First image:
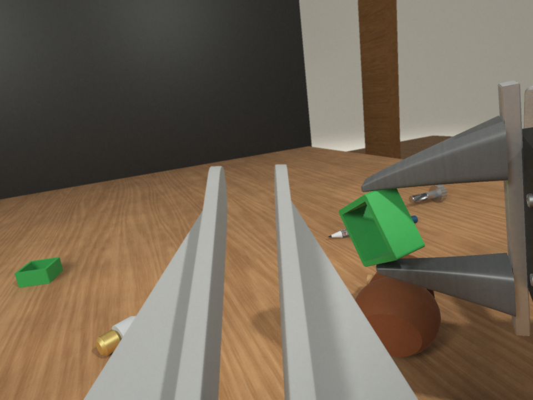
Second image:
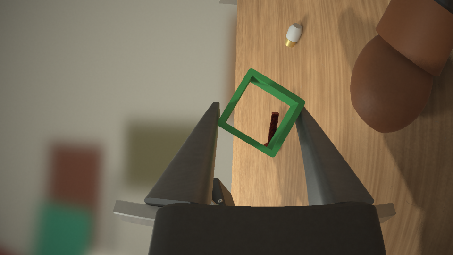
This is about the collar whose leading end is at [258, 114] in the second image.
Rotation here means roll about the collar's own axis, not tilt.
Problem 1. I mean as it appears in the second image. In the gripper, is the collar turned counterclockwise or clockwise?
Clockwise

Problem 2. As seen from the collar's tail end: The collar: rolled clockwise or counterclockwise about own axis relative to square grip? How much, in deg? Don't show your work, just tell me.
Clockwise, 29°

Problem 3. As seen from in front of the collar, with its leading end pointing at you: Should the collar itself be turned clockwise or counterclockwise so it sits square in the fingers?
Clockwise

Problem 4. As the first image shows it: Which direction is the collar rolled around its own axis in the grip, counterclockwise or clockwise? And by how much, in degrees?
Counterclockwise, 29°
